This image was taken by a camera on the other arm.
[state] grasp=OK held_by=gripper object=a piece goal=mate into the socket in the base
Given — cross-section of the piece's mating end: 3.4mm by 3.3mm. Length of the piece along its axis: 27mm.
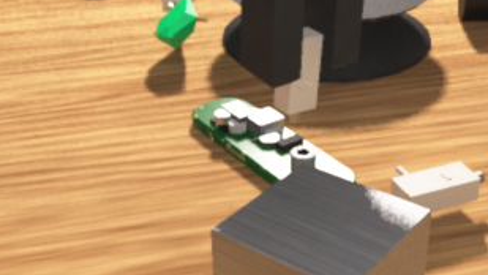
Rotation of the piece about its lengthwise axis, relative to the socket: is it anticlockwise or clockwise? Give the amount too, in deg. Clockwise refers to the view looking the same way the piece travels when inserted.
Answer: Hard to tell from this view: somewhere between 36.0° clockwise and 27.0° anticlockwise. I'd look again from closer, or from another side.
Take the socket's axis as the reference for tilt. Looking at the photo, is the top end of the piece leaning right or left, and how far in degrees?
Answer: Right, 4.1°
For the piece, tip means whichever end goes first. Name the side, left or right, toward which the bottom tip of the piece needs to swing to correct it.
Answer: right
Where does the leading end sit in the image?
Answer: (293, 120)
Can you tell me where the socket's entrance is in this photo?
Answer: (303, 152)
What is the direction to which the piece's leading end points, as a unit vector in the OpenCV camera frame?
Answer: [-0.06, 0.89, 0.44]
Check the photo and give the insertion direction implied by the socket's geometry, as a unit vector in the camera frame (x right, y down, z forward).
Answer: [0.01, 0.88, 0.48]
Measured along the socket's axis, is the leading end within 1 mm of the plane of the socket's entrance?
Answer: No
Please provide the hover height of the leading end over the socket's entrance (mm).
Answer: 10.5 mm
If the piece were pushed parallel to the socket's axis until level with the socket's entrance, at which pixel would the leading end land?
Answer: (293, 151)
